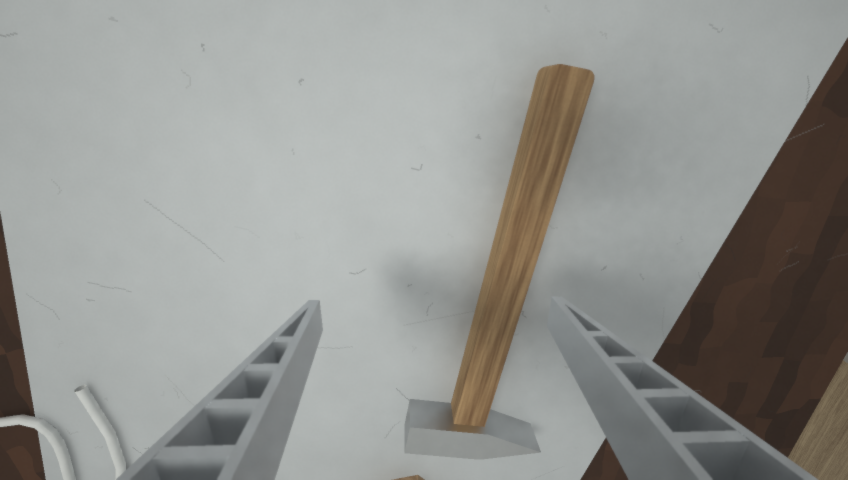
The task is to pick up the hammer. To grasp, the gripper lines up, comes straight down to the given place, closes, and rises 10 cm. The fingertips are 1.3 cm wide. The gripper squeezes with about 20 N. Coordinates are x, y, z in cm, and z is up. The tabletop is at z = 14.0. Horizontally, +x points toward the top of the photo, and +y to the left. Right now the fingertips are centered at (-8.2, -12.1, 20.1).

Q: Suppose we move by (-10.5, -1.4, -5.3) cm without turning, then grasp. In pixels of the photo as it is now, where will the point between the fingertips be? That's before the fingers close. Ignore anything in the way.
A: (451, 408)

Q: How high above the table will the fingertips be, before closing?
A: 0.8 cm

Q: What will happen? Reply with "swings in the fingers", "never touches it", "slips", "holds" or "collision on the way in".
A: holds

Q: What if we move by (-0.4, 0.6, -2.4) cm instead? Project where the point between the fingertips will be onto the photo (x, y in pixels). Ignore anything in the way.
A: (417, 290)

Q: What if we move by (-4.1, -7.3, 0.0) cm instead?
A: (607, 392)
